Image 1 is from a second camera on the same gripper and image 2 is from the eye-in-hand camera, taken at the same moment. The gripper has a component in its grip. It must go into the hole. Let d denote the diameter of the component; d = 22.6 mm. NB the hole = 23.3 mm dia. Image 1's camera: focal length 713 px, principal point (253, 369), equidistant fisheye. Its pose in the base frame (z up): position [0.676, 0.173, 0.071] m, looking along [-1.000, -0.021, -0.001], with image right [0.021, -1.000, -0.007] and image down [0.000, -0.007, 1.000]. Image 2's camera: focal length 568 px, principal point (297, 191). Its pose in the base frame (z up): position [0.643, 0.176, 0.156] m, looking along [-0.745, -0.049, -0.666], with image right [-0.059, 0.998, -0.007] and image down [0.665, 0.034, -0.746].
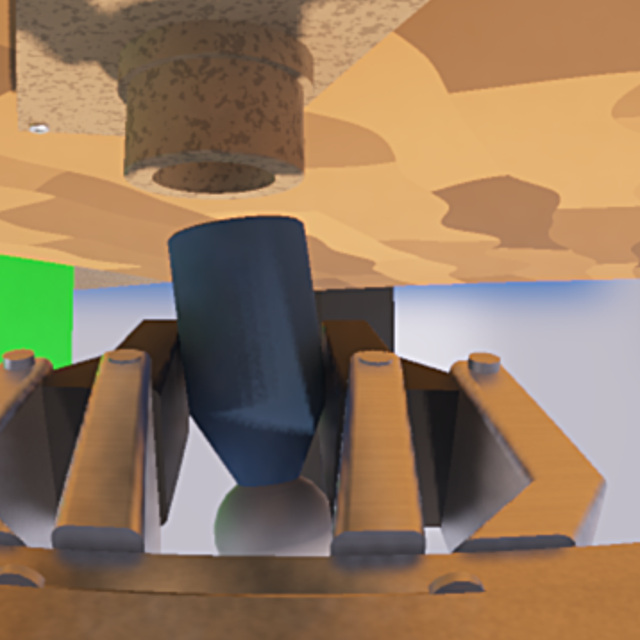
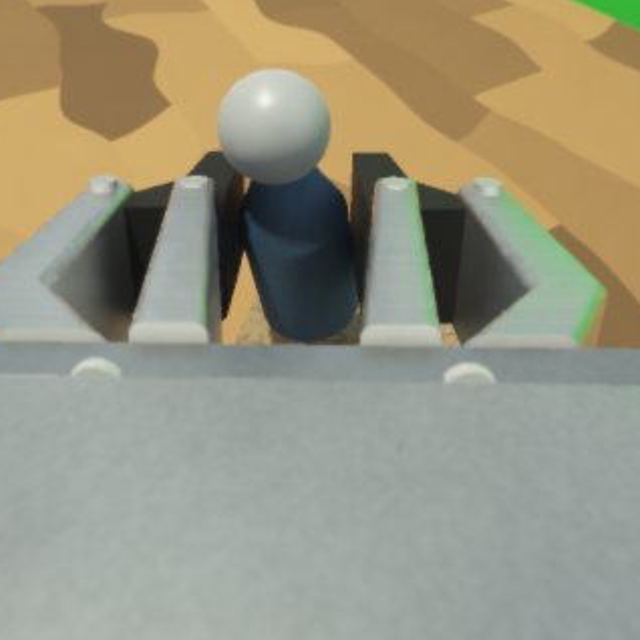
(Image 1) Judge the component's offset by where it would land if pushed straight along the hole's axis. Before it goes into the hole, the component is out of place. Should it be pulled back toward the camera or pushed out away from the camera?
Pushed out

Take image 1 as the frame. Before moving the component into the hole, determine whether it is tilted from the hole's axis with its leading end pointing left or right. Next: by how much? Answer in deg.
left, 8 deg
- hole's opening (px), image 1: (213, 179)
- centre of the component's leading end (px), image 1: (235, 230)
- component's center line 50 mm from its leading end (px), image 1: (275, 532)
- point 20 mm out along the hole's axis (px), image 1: (212, 283)
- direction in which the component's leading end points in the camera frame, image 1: [-0.13, -0.99, 0.00]
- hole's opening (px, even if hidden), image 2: (328, 285)
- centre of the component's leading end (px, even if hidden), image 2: (310, 301)
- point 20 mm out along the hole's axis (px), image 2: (331, 233)
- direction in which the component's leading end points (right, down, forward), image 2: [0.14, 0.75, 0.65]
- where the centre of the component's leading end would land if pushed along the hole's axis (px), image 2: (310, 334)
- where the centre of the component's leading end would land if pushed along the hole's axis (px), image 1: (236, 154)

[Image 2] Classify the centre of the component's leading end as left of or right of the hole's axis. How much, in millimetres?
left, 4.4 mm

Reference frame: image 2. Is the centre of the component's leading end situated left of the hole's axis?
yes
